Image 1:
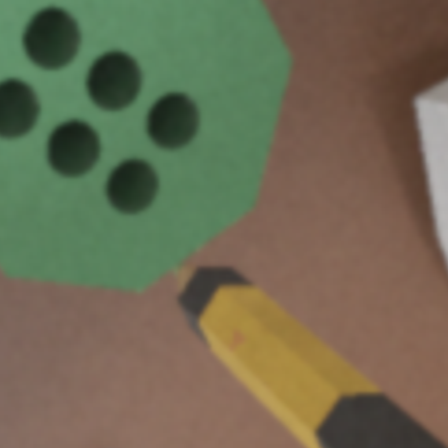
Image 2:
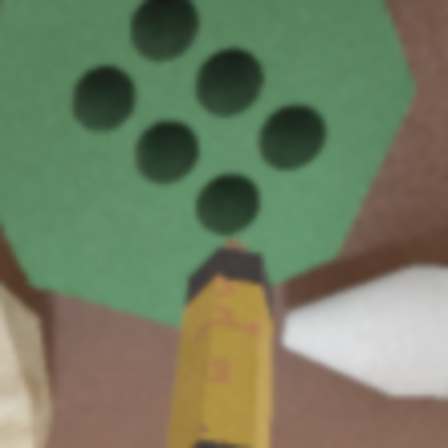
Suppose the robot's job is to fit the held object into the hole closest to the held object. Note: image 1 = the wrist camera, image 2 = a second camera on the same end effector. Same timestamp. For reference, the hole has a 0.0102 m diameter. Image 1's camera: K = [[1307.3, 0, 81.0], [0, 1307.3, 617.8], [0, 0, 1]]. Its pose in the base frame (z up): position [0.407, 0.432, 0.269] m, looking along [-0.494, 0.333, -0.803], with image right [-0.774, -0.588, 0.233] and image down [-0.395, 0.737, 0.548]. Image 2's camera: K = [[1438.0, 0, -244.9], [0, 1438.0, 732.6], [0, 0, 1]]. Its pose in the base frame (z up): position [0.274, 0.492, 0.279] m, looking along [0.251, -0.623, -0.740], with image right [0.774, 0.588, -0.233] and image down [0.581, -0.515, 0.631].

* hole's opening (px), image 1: [73, 149]
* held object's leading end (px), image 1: [179, 268]
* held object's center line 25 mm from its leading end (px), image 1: [246, 330]
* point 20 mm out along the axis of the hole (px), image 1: [101, 180]
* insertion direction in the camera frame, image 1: [-0.23, -0.55, 0.80]
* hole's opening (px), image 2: [228, 82]
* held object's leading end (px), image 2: [233, 240]
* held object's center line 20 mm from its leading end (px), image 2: [228, 313]
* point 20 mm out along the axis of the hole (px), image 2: [230, 124]
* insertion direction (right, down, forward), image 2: [0.23, -0.63, 0.74]
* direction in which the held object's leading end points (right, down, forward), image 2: [0.27, -0.65, 0.71]
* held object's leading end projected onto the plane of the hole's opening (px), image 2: [227, 83]
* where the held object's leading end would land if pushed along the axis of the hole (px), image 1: [74, 148]

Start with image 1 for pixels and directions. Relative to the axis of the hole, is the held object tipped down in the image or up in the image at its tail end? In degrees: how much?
up, 2°

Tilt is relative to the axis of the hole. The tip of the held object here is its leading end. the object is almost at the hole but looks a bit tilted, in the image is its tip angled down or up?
its tip is angled down.

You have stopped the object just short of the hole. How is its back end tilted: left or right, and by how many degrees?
Right, 2°

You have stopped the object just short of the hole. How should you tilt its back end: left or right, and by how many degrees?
Left, 2°
